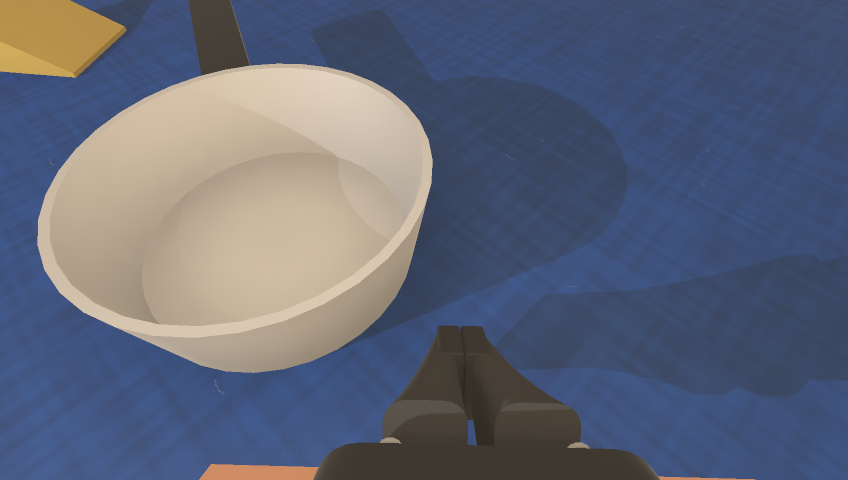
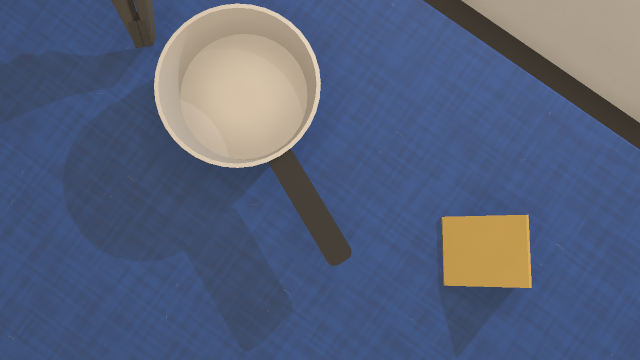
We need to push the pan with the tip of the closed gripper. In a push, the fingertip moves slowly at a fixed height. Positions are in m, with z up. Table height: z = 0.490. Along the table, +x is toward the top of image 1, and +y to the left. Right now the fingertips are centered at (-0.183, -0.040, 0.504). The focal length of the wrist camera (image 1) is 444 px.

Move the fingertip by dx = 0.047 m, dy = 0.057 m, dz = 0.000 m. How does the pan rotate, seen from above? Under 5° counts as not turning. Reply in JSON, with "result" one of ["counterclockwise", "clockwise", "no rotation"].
{"result": "no rotation"}
